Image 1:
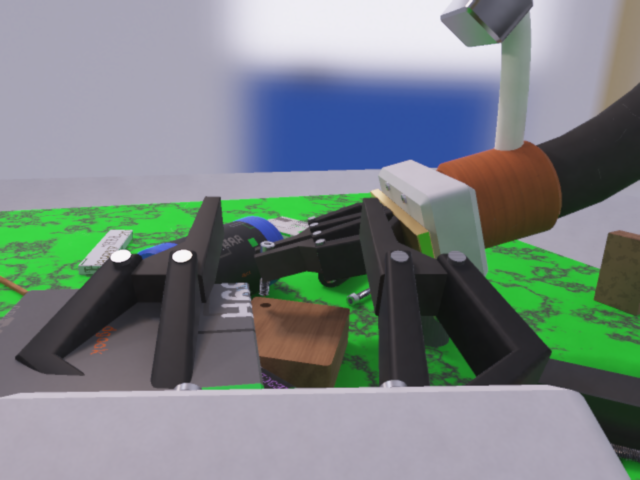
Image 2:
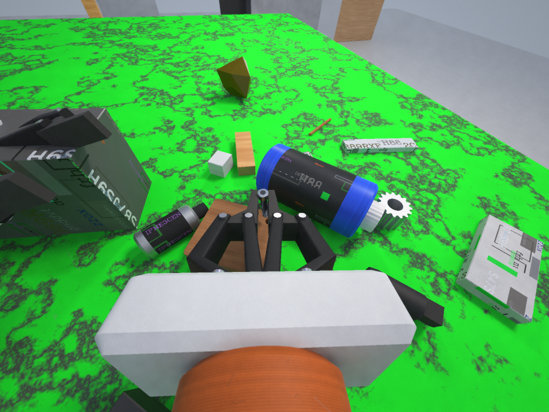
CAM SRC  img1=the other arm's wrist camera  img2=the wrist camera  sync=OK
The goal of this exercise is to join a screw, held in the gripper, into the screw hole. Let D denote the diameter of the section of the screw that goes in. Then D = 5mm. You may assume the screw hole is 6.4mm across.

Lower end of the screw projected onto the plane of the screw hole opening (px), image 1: [264, 307]
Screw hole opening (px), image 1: [265, 305]
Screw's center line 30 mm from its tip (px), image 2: [262, 192]
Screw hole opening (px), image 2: [269, 221]
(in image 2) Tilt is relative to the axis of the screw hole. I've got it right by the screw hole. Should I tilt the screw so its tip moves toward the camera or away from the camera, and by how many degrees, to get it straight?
Tip toward the camera, 3°
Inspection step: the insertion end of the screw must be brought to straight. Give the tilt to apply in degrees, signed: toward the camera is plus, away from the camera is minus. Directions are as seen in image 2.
3°
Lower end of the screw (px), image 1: [264, 293]
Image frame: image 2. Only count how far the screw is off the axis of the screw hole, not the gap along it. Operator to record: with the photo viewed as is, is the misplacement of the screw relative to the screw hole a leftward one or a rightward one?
Leftward
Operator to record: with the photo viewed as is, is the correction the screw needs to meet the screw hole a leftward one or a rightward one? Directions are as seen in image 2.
Rightward
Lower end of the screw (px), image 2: [265, 215]
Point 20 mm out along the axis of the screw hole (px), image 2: [269, 207]
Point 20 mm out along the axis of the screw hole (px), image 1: [265, 272]
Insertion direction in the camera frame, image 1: [-0.04, 0.96, 0.28]
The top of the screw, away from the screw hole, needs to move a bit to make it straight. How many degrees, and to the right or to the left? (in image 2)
4° to the right
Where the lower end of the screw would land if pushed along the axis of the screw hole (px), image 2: [265, 220]
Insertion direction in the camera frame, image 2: [-0.05, 0.60, 0.80]
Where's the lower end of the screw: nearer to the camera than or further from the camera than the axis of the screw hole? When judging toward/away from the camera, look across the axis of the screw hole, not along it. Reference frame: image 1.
Nearer
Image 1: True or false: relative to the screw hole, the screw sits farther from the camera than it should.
False
